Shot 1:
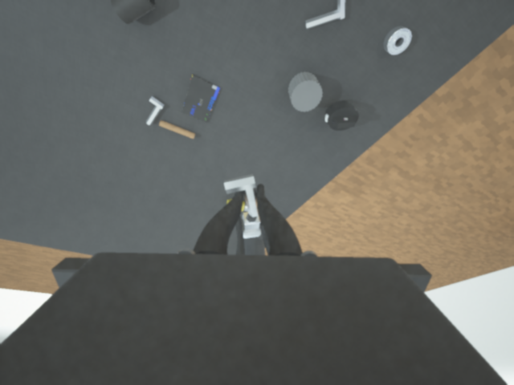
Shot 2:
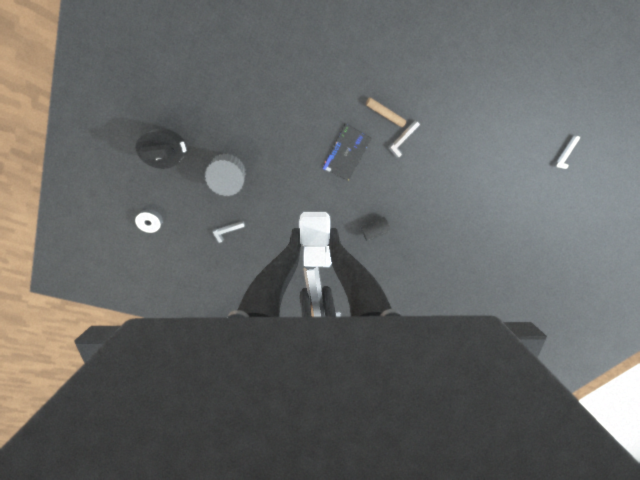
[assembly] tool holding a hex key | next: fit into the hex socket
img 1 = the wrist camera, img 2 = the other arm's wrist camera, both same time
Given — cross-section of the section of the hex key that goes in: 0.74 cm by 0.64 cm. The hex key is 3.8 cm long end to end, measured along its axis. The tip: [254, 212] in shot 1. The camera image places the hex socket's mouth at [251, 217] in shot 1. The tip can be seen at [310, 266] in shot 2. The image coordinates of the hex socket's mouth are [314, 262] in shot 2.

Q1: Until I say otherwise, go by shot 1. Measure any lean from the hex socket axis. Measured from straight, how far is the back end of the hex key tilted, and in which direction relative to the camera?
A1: 3°, away from the camera

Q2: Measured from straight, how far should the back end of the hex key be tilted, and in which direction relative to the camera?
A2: 3°, toward the camera

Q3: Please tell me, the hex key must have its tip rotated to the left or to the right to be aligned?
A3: To the left.

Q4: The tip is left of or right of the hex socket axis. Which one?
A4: right

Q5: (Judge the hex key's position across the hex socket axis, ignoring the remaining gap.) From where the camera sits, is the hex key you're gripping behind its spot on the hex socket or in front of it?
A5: Behind

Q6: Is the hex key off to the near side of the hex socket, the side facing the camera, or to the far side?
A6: far
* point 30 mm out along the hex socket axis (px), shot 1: [252, 195]
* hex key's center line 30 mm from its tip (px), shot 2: [318, 314]
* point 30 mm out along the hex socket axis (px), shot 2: [315, 314]
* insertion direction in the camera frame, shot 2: [0.01, -0.93, -0.36]
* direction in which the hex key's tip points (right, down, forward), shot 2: [-0.12, -0.90, -0.43]
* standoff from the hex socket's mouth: 0.31 cm
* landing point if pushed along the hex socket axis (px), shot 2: [310, 261]
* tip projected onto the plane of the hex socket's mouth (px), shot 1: [254, 214]

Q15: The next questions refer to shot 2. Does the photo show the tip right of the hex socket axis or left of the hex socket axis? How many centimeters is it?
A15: left, 0.21 cm

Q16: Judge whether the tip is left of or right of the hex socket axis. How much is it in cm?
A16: left, 0.21 cm
